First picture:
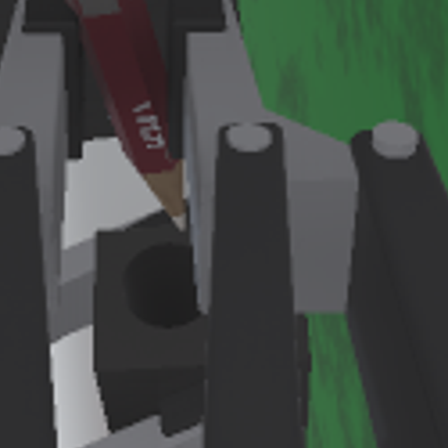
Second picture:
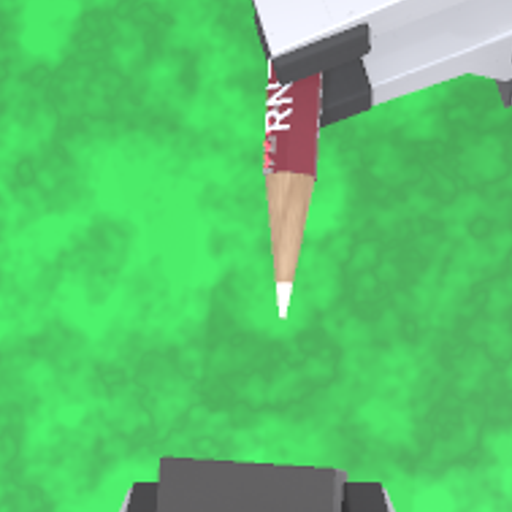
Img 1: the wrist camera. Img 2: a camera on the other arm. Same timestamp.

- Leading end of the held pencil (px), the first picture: (182, 227)
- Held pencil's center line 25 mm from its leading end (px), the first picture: (152, 140)
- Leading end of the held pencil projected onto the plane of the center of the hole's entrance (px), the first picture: (189, 300)
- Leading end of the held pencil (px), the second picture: (282, 317)
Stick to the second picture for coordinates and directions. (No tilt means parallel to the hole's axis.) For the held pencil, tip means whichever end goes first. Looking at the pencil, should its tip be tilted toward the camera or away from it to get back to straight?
toward
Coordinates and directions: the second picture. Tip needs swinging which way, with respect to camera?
Toward the camera.
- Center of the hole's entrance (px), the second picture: (249, 463)
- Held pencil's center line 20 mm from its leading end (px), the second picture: (289, 194)
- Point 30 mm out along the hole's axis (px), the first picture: (156, 193)
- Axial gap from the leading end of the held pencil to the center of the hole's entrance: 24.9 mm
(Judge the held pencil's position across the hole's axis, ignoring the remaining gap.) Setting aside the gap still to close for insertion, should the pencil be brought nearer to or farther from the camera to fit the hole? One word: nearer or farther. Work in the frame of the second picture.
nearer
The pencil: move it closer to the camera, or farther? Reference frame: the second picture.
Closer
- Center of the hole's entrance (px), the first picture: (168, 284)
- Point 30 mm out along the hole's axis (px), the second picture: (261, 282)
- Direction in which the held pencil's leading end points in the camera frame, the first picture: [0.19, 0.60, 0.78]
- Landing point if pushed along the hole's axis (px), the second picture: (272, 464)
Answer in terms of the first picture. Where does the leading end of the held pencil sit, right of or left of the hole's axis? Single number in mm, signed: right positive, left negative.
3.4
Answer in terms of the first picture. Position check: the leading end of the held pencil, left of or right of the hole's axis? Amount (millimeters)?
3.4 mm right
